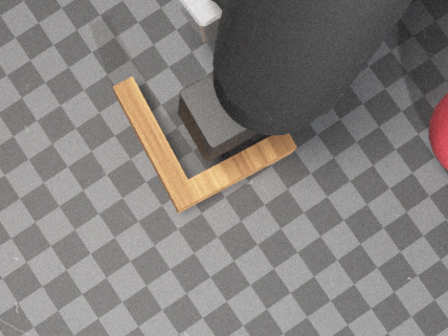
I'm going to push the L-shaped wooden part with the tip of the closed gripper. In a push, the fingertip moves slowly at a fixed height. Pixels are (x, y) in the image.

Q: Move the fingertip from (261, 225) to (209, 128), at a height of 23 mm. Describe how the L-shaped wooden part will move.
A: It slides, and turns counterclockwise by about 20° (seen from above).
